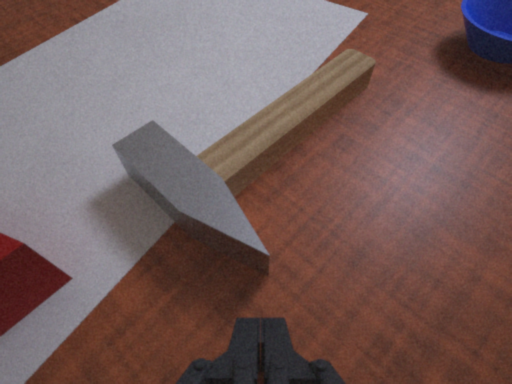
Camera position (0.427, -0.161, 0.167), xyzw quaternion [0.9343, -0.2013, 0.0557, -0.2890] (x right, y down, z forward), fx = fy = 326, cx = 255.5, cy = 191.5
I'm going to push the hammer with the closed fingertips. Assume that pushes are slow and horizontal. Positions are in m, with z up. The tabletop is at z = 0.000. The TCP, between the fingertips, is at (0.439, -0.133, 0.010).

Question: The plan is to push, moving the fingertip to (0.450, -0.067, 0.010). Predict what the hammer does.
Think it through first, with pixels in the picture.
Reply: The push goes from (260, 331) to (228, 208).
In the picture, it goes mostly up.
The center of mass is at (195, 181). Projected to the push's height, it's at (196, 185).
The push's line passes right of the center of mass.
Pushing up, right of the center of mass, turns it counterclockwise.
Answer: It slides, and turns counterclockwise by about 30° (seen from above).

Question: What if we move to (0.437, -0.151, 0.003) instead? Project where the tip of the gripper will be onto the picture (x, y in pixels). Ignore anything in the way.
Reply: (271, 377)

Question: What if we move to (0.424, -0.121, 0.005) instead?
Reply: (219, 322)
